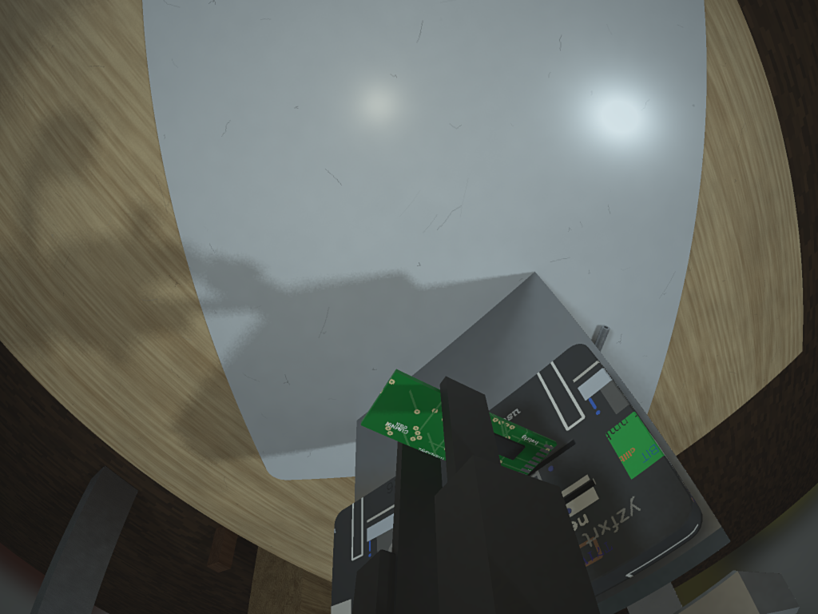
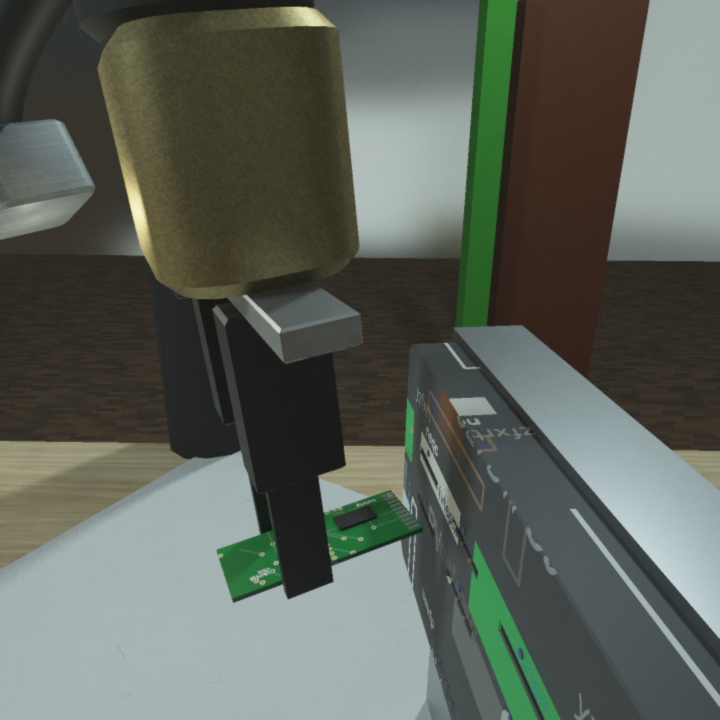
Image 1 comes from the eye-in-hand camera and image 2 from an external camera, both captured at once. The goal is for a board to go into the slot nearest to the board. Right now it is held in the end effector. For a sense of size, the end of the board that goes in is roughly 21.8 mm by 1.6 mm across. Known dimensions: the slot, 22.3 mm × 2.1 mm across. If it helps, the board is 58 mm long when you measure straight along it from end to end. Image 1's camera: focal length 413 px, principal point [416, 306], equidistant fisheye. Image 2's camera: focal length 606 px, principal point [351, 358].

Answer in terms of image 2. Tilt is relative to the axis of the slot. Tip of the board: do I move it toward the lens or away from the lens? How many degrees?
Toward the lens, 9°
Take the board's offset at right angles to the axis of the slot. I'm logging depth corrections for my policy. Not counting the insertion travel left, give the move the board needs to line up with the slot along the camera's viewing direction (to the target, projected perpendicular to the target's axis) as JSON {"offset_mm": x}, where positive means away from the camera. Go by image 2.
{"offset_mm": 4}
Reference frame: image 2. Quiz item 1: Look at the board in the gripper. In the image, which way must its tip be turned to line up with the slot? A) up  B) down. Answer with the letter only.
B
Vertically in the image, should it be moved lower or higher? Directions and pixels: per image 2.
Lower
